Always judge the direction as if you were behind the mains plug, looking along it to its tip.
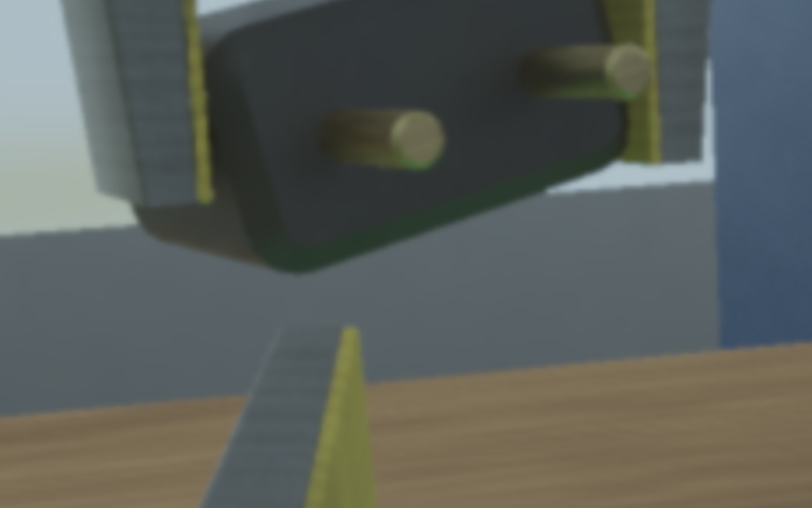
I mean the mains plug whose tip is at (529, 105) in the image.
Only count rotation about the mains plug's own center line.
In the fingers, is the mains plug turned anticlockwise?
no
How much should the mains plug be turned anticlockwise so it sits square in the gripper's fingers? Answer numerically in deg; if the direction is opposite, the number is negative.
13
